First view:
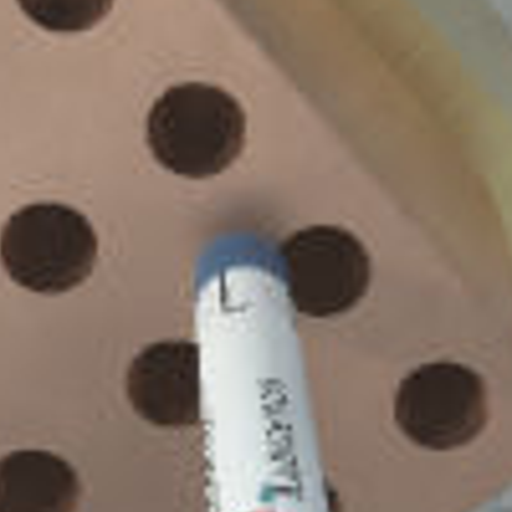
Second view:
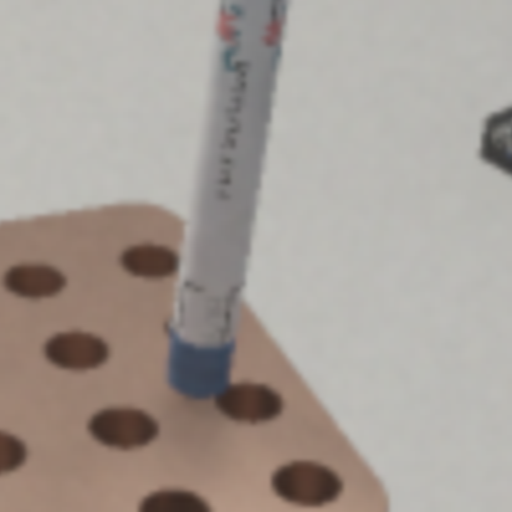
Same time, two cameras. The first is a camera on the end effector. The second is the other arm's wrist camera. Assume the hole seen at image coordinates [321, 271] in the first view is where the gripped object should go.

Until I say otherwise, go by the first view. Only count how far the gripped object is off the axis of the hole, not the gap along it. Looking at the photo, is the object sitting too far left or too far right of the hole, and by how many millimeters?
Too far left, 10 mm
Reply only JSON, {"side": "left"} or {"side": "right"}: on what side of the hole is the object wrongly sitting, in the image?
{"side": "left"}
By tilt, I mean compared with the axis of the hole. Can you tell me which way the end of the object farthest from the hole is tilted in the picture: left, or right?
Right
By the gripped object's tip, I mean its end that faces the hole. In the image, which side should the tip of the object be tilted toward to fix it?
Right
